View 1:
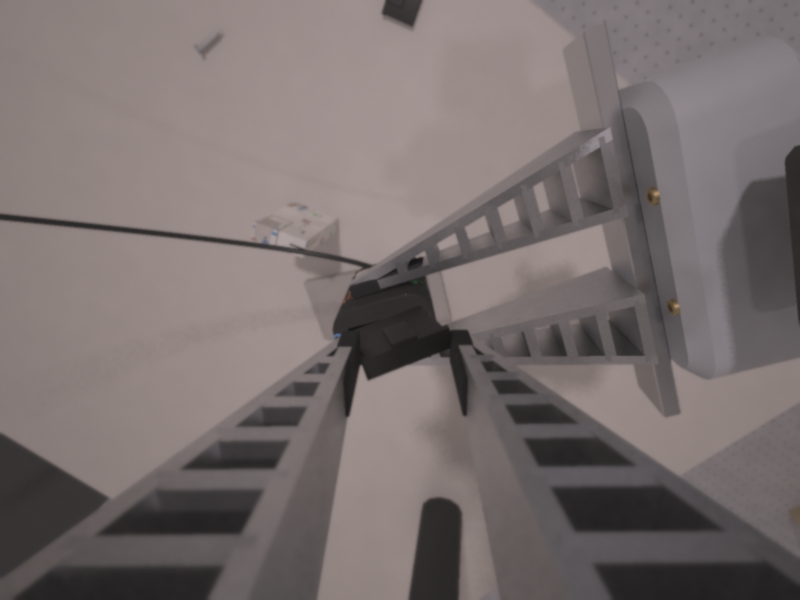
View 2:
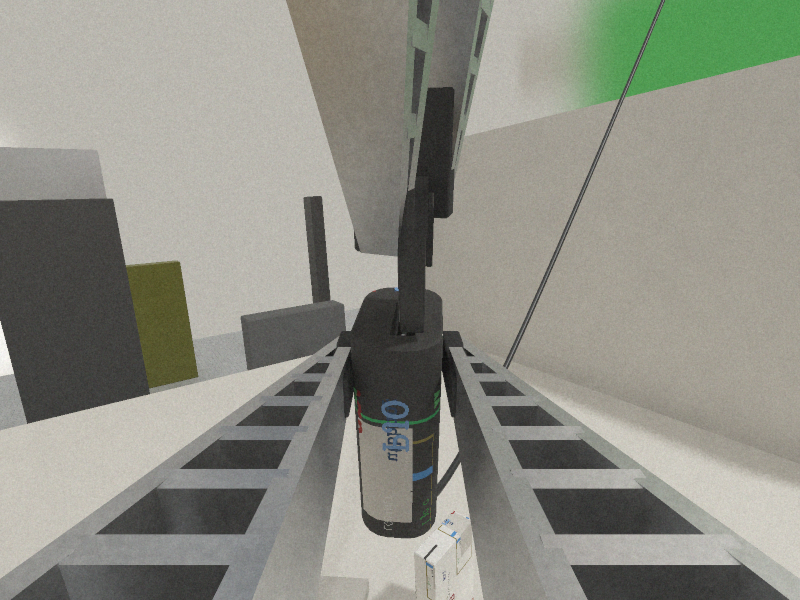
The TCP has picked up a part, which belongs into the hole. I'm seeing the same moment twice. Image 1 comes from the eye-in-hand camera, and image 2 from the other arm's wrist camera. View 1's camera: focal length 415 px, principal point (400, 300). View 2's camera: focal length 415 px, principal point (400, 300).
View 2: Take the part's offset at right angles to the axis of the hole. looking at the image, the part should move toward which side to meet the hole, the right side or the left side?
the left side
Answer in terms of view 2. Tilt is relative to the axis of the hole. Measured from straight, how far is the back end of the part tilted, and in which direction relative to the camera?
14°, toward the camera
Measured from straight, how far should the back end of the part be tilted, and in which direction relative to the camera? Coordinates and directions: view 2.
14°, away from the camera
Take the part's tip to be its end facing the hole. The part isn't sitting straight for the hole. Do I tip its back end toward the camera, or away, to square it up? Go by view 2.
Away
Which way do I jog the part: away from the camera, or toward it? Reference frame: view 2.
away
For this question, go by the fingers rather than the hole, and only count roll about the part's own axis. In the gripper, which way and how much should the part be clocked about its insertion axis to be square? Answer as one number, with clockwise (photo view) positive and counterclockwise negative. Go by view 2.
17°
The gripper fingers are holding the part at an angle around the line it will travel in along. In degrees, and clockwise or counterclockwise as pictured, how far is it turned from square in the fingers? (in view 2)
17 degrees, counterclockwise
